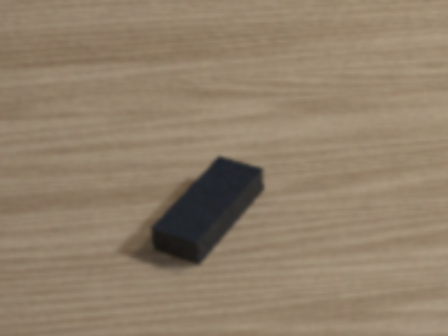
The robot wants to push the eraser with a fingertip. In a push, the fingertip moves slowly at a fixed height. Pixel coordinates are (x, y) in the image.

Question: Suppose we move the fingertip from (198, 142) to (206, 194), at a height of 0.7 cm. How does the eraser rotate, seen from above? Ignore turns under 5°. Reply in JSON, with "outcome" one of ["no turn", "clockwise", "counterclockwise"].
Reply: {"outcome": "clockwise"}
